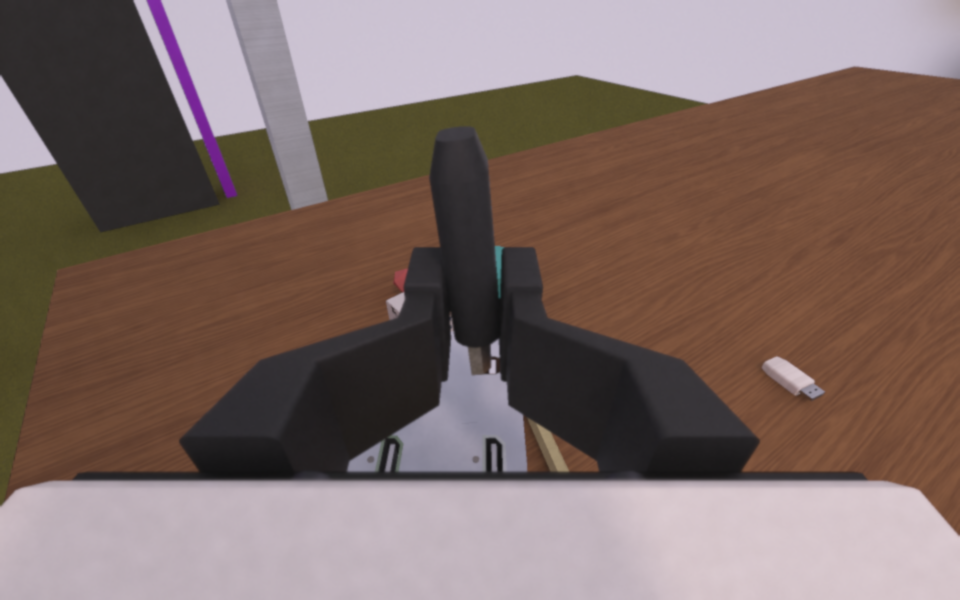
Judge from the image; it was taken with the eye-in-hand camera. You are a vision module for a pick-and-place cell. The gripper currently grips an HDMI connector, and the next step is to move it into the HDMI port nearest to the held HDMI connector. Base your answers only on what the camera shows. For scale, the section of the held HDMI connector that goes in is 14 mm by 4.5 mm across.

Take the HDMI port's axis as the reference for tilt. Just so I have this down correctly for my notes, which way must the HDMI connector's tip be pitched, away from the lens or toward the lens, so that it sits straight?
Away
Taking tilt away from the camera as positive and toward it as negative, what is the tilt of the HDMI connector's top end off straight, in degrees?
+5.2°
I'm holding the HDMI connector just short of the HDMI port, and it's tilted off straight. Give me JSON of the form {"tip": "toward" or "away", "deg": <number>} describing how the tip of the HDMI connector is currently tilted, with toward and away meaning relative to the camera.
{"tip": "toward", "deg": 5.2}
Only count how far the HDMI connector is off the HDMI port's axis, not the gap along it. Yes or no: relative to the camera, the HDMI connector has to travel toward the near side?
Yes
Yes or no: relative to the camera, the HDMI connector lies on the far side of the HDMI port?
Yes
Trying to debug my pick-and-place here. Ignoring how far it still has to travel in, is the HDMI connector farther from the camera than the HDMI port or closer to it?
Farther
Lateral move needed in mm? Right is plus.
3.0 mm
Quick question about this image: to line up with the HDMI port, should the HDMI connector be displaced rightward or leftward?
It should be displaced rightward.
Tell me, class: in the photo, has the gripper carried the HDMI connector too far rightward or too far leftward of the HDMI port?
It has carried it too far leftward.
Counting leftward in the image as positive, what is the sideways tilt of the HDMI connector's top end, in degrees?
4.3°
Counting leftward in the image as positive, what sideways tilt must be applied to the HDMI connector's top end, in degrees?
-4.3°
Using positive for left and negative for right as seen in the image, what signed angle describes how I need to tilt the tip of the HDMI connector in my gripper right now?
4.3°
